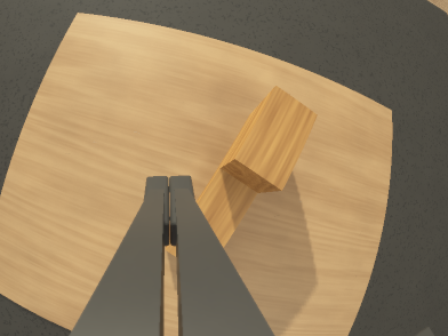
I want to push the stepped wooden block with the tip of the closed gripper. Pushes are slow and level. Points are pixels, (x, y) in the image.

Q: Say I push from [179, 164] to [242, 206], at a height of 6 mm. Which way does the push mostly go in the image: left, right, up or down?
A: right

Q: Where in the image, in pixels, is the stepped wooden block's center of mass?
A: [250, 166]

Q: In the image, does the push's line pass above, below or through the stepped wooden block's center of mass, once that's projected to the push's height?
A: Below it

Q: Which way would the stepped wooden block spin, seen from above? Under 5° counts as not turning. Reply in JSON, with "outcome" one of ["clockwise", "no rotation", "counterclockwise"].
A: {"outcome": "counterclockwise"}
